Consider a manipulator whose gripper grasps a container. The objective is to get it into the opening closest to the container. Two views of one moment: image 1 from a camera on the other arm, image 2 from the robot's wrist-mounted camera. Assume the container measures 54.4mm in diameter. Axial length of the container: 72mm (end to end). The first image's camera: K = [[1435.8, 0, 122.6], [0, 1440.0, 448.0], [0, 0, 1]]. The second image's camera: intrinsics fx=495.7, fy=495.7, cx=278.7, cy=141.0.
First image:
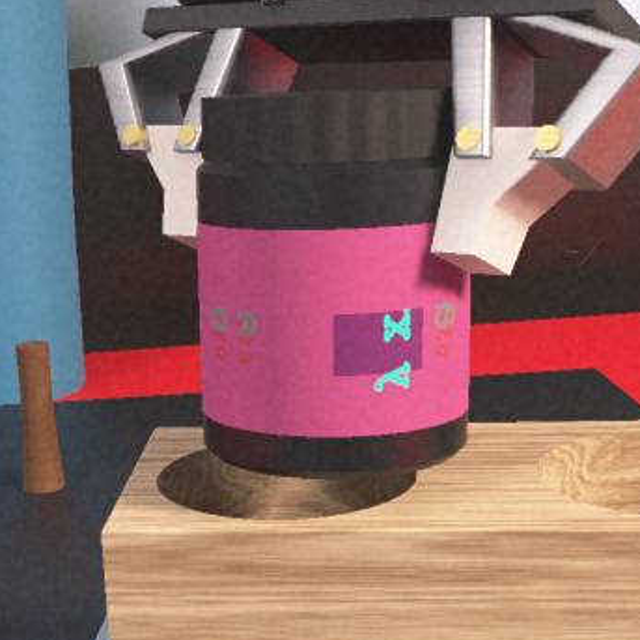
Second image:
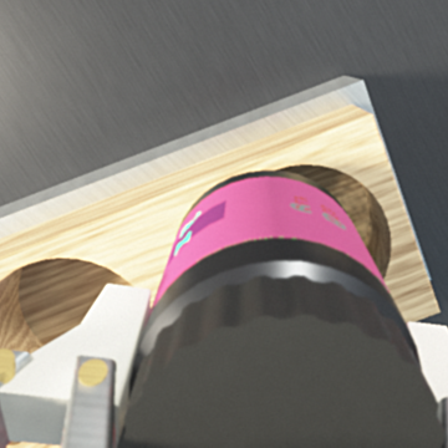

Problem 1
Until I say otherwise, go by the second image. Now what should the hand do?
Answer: Swing the container's back end 3 degrees toward the camera, pivoting on its leading end. Move the container 11.9 mm right and 4.4 mm away from the camera. Then slide it straight in.
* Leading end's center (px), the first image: [334, 446]
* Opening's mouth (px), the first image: [285, 475]
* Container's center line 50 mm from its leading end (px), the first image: [332, 204]
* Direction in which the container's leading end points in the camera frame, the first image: [0.04, 0.97, 0.25]
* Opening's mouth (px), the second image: [304, 250]
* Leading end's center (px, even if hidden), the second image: [266, 255]
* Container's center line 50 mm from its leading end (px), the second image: [275, 367]
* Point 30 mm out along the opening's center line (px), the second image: [317, 296]
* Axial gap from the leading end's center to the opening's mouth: 8.4 mm
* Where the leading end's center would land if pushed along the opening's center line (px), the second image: [265, 244]
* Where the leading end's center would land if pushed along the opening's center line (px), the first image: [335, 484]

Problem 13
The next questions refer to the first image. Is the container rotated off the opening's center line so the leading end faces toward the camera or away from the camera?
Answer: Toward

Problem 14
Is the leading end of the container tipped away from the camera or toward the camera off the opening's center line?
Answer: Toward
